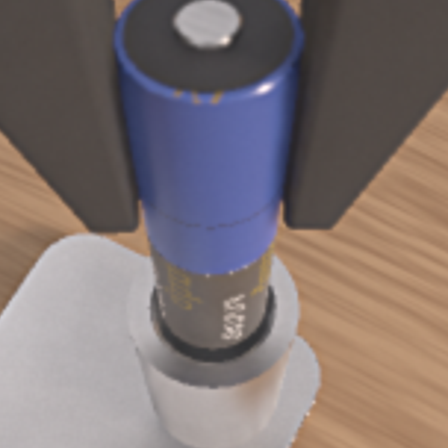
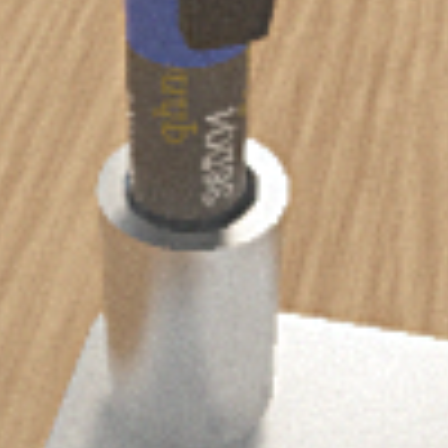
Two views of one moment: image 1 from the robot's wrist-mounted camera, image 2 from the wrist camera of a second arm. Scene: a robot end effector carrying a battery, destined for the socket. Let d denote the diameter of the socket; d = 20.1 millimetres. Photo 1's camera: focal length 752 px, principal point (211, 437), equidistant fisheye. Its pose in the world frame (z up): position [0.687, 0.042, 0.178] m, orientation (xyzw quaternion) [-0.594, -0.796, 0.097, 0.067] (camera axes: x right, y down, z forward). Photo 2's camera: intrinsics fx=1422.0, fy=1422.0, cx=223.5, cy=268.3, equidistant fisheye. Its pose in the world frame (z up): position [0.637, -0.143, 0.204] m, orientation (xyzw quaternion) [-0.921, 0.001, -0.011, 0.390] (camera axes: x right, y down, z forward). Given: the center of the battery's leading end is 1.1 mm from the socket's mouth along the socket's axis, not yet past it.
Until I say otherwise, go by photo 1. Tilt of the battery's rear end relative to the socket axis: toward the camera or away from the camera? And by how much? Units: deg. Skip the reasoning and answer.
0°
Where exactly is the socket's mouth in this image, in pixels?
(212, 306)
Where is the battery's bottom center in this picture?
(212, 299)
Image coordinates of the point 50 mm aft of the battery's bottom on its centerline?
(209, 121)
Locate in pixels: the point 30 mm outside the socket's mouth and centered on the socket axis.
(211, 219)
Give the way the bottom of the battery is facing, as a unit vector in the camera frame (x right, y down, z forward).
[0.01, 0.23, 0.97]
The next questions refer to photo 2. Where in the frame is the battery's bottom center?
(187, 181)
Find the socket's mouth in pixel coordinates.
(192, 186)
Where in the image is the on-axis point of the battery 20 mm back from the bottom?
(188, 78)
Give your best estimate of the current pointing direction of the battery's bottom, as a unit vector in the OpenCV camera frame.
[-0.02, 0.72, 0.69]
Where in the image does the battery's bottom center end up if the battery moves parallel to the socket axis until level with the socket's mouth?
(187, 187)
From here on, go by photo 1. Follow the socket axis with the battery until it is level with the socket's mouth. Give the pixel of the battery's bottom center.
(212, 302)
